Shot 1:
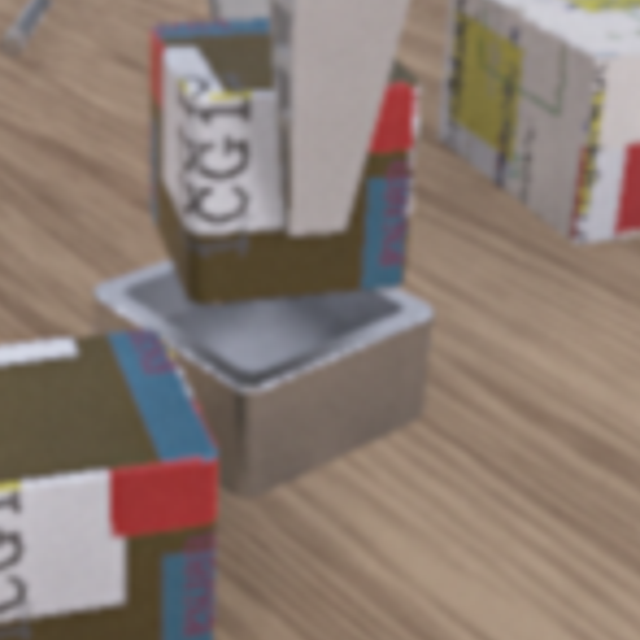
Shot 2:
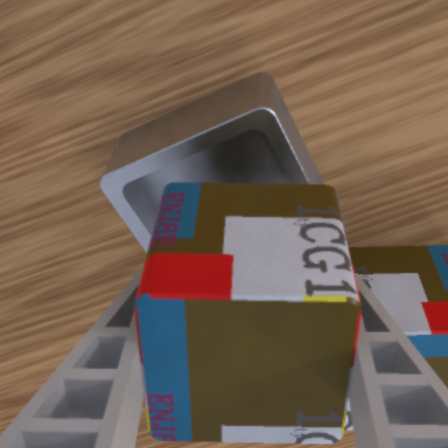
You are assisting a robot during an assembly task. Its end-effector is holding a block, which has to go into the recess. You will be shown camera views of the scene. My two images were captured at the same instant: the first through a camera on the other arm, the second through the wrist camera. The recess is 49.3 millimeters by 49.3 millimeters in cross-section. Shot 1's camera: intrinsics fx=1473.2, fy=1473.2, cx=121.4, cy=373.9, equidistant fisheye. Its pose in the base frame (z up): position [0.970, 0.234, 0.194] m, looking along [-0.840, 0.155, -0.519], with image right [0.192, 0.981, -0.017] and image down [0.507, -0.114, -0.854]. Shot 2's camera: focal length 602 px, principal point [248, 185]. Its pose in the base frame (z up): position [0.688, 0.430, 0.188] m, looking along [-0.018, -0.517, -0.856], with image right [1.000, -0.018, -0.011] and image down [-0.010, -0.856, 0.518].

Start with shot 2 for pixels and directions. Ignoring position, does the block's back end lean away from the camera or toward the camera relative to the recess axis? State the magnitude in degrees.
0.0°
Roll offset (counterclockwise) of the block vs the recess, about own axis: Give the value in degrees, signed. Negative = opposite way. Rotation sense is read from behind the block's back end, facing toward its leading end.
-26.6
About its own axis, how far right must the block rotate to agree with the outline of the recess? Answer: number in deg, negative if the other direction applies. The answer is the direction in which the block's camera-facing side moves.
-26.6
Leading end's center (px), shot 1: [273, 248]
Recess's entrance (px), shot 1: [262, 299]
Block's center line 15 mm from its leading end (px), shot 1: [275, 187]
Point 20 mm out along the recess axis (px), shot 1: [265, 222]
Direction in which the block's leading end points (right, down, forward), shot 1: [0.02, 0.85, 0.52]
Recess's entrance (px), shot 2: [223, 218]
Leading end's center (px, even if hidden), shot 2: [248, 252]
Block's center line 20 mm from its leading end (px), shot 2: [248, 297]
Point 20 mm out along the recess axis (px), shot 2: [220, 257]
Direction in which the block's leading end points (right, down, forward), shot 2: [0.01, -0.52, 0.86]
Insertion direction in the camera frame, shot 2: [0.01, -0.52, 0.86]
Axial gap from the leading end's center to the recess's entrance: 17.3 mm
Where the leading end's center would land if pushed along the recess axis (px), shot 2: [249, 219]
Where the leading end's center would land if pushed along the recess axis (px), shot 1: [270, 315]
